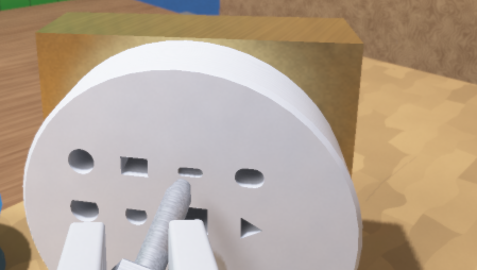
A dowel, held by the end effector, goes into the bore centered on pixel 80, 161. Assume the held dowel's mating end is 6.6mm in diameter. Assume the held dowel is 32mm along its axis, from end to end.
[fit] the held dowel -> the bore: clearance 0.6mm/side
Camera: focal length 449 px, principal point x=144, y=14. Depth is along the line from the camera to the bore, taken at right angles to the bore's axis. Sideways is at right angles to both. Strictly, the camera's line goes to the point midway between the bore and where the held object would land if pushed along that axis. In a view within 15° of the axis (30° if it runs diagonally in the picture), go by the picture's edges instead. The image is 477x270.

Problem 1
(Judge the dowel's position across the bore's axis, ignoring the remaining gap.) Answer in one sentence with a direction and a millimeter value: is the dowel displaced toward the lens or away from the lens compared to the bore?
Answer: It is displaced 11.4 mm toward the lens.
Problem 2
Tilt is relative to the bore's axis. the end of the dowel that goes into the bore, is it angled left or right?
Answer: right
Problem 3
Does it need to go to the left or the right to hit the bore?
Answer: left
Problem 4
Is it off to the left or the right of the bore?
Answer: right
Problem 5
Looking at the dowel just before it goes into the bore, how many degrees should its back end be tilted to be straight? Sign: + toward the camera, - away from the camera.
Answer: +19.2°
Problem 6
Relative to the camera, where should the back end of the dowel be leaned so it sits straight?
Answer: Toward the camera
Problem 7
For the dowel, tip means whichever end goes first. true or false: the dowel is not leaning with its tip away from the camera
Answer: true
